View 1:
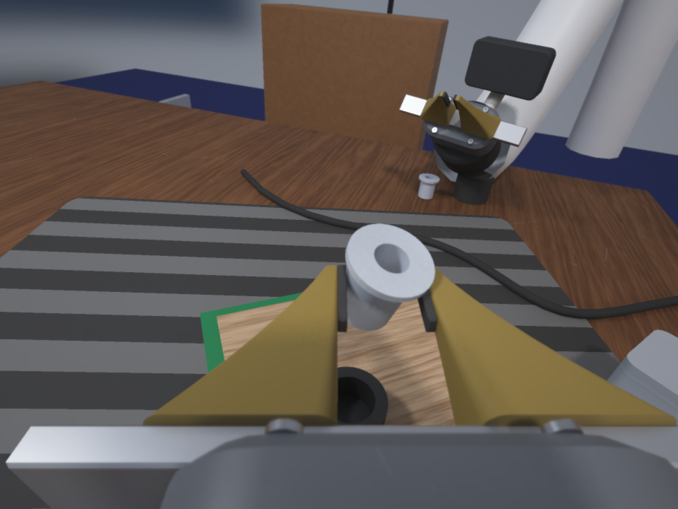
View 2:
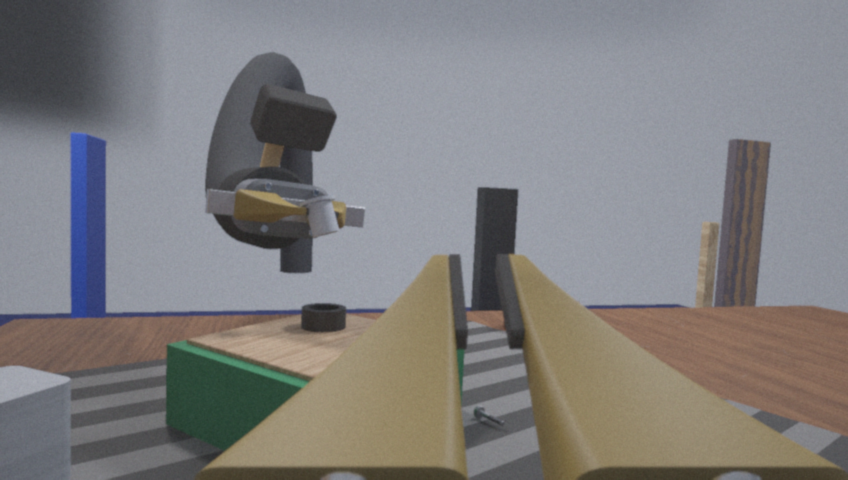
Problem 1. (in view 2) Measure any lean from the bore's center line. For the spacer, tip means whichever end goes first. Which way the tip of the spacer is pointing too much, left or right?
It points too much to the right.
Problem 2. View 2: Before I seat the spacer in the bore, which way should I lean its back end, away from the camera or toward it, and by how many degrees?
Toward the camera, by 9 degrees.
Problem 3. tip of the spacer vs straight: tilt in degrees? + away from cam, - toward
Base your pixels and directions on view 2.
-9°
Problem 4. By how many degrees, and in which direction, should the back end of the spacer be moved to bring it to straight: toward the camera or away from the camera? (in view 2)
9°, toward the camera
